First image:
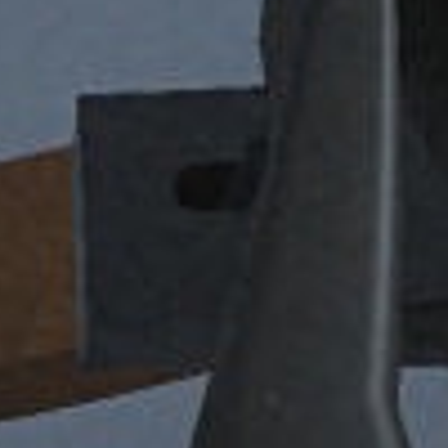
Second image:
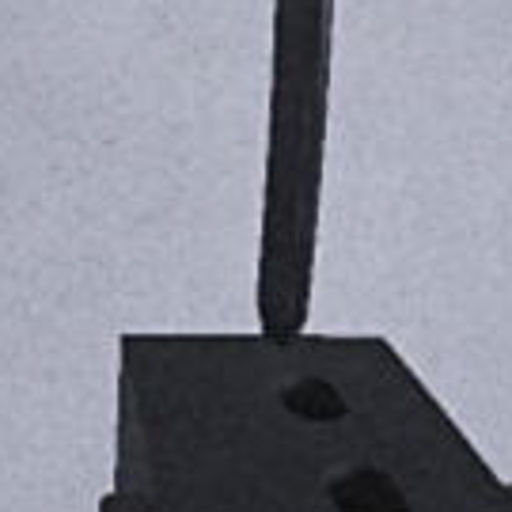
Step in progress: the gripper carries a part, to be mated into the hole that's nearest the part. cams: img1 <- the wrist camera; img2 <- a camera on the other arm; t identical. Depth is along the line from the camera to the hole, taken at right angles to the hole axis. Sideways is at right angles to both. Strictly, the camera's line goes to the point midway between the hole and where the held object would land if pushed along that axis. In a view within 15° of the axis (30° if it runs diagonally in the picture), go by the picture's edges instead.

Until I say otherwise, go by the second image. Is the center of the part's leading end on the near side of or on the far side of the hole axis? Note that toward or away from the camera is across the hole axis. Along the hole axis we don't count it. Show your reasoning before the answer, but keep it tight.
The second image: leading end at (277, 341), hole at (310, 397)
The first image: leading end at (242, 203), hole at (214, 186)
Let g be the gap along the axis, d the offset away from the second image's camera, and s the offset to the right in the second image
s ≈ -4.7 mm
In the second image it looks 5.9 mm out along the axis: 0.91 g + 0.42 d + 0.01 s = 5.9
In the first image it looks 4.9 mm across the axis (right is positive): -0.99 d - 0.16 s = 4.9
Solving: g = 8.5 mm, d = -4.2 mm
Final answer: Near side

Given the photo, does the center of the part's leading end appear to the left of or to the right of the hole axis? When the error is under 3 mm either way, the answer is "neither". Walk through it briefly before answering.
Leading end at (277, 341), hole at (310, 397)
Gap along the axis ≈ 8.5 mm
Pushed straight in, it lands at (270, 406)
Its miss has a component of 38.6 px left
Scale that way ≈ 8.14 px/mm
Offset = 38.6 / 8.14 = 4.7 mm
Final answer: Left

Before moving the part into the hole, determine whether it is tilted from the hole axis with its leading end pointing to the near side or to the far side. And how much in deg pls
0 degrees

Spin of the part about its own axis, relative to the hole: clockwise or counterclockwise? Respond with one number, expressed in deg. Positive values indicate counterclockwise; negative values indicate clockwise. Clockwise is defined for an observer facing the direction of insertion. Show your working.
Across its leading end, its midline runs from (271, 342) to (284, 339)
Matched to the hole, that would run from (270, 341) to (285, 341)
So it's rolled about 24° counterclockwise
Final answer: 24

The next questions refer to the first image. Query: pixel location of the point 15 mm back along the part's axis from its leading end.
(260, 169)

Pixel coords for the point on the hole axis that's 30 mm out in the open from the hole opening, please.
(244, 114)

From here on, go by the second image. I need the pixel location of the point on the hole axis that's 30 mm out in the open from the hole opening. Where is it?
(336, 156)

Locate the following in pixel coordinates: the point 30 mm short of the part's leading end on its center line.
(299, 83)

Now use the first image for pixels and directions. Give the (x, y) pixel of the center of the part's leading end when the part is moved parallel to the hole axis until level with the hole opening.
(234, 220)

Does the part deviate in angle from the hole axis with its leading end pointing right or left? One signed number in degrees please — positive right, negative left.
0
